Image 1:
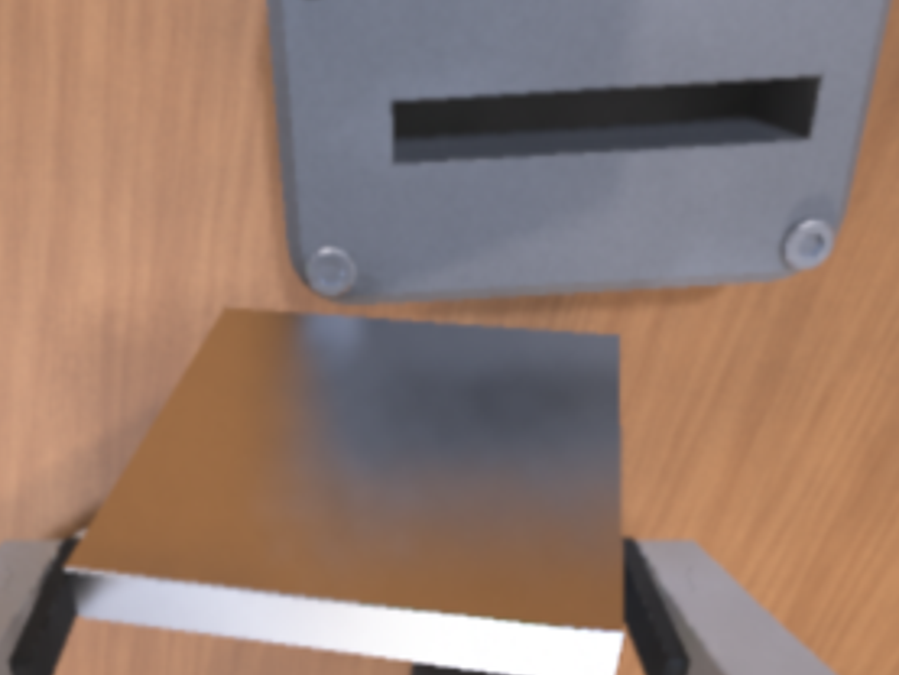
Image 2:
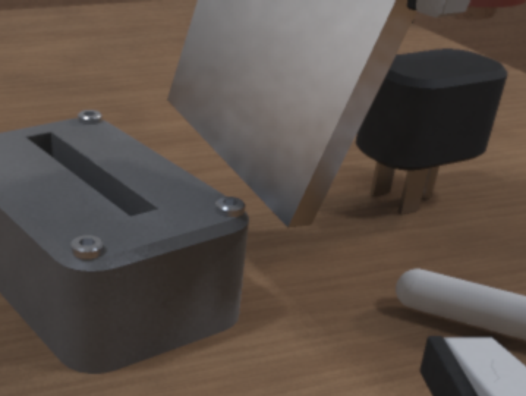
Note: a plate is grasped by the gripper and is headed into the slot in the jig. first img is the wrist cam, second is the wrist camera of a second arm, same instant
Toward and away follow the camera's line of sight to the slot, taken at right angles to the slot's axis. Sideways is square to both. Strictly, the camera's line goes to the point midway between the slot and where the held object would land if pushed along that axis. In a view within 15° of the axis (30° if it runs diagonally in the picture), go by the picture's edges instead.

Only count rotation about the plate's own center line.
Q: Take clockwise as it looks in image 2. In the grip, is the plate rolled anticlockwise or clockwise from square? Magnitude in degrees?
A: anticlockwise, 2 degrees
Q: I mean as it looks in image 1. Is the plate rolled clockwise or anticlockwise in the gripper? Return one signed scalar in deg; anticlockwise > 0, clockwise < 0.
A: +2
